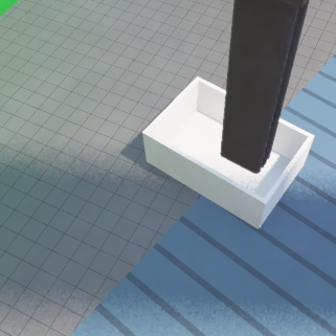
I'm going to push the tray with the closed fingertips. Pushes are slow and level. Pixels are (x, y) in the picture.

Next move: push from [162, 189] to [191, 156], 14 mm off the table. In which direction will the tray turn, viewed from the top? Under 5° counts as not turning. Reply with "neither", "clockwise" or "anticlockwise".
clockwise
